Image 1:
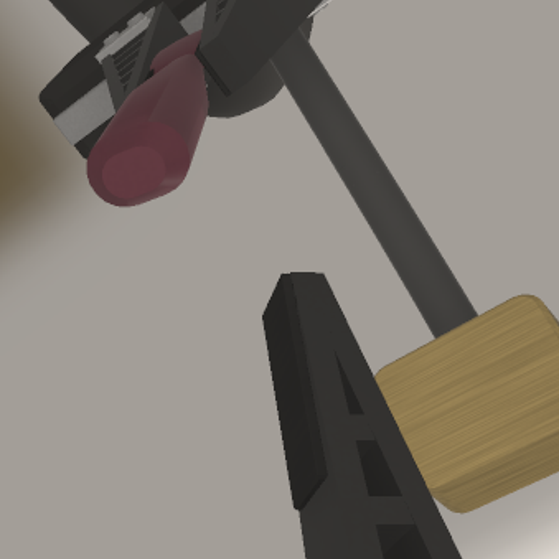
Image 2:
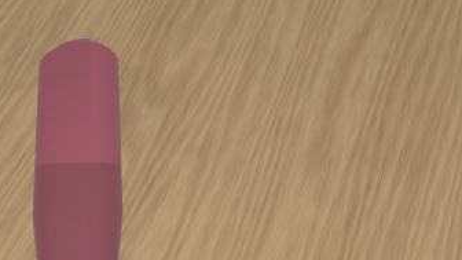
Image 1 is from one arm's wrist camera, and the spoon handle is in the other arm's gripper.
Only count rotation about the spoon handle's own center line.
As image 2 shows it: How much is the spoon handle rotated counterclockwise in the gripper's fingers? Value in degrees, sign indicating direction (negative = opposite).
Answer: 14
